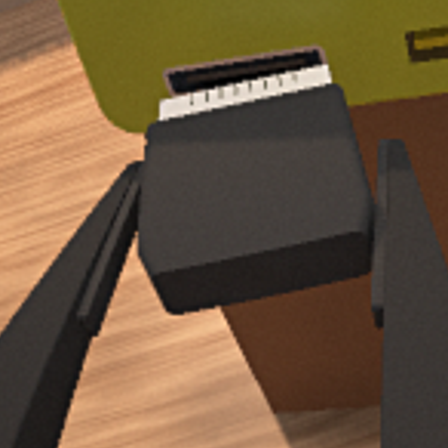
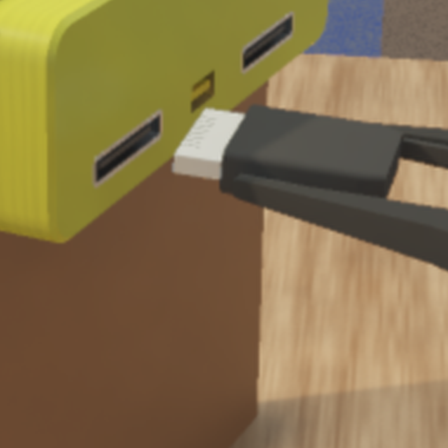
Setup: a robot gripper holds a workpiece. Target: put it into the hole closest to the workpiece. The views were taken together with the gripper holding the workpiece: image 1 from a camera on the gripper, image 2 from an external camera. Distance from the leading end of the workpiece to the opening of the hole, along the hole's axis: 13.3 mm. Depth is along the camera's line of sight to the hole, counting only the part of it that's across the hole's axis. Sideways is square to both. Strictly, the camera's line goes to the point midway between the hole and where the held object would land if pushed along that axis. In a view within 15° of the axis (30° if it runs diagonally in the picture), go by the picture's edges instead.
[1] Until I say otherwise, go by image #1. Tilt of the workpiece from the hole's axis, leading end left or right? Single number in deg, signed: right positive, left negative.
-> -12
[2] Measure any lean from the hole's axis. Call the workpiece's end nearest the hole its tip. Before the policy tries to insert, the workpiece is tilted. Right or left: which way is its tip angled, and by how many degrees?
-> Left, 12 degrees
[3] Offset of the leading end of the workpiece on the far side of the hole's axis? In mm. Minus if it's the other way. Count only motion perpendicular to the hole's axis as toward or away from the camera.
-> -4.6
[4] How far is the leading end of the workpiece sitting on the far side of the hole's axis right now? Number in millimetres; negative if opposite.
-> -4.6
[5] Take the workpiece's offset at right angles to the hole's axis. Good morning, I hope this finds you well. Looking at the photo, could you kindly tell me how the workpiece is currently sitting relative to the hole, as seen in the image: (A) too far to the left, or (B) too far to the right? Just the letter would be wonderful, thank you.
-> B
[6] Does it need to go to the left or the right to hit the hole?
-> left
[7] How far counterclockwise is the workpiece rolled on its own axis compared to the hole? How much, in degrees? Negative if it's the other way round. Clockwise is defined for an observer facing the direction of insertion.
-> -3
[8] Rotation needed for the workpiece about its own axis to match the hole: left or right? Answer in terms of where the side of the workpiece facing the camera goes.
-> left
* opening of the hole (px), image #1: [243, 72]
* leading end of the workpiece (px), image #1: [245, 92]
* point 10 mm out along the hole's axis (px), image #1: [234, 99]
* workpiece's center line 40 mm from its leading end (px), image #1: [259, 242]
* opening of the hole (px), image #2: [128, 147]
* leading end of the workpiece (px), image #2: [189, 139]
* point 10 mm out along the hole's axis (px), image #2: [168, 155]
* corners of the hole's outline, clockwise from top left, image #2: [95, 161], [160, 113], [160, 134], [95, 184]
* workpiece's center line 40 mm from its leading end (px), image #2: [364, 167]
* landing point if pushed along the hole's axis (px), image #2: [136, 129]
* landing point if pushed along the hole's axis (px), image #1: [257, 56]
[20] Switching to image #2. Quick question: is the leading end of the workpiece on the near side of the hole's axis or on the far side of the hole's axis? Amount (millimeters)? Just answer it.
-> far side, 2.1 mm
